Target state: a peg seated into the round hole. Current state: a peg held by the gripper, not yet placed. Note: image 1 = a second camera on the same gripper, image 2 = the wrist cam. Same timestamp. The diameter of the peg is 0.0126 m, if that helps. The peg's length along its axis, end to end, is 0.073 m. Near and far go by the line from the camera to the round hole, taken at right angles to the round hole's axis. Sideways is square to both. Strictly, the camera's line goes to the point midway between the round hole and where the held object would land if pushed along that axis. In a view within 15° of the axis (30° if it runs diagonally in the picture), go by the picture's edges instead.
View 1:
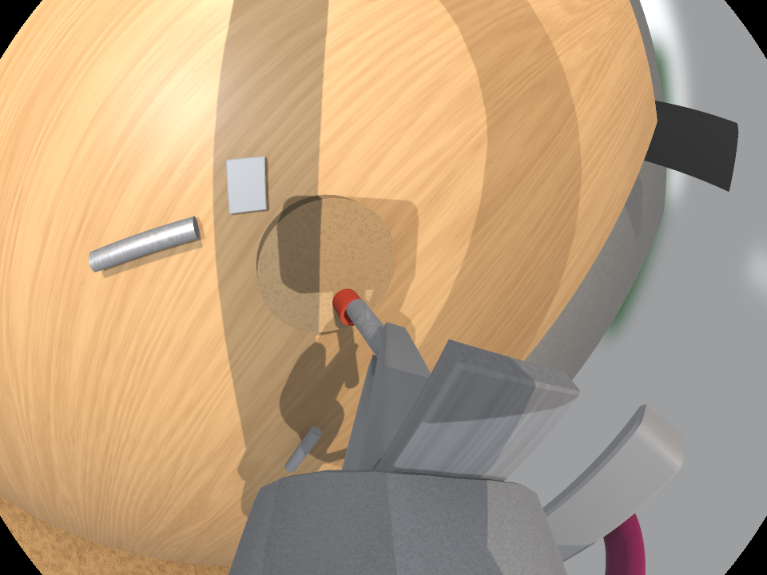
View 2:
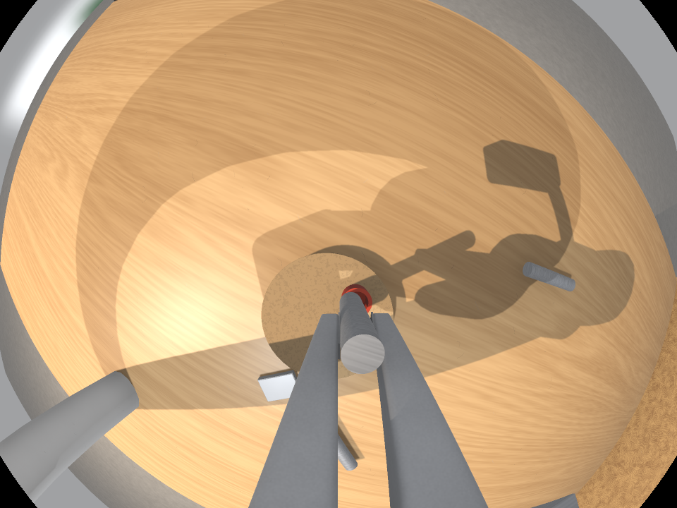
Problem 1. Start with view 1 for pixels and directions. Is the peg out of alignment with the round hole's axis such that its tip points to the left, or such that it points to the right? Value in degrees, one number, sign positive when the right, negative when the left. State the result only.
0
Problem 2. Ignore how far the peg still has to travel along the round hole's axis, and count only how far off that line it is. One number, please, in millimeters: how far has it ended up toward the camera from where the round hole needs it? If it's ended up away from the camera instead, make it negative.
+2.4 mm
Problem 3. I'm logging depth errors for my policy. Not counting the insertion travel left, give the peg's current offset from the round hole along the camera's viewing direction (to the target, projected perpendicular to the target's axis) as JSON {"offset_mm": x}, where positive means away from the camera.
{"offset_mm": -2.4}
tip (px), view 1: [356, 308]
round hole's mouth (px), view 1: [354, 313]
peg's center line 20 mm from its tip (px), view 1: [369, 326]
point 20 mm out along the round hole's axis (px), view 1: [367, 332]
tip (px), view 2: [350, 302]
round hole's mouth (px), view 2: [357, 302]
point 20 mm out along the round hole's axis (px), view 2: [360, 311]
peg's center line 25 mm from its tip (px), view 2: [353, 313]
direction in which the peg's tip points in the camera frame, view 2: [0.00, -0.01, 1.00]
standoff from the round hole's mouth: 0.1 mm
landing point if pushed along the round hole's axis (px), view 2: [350, 302]
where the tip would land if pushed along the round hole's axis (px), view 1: [356, 308]
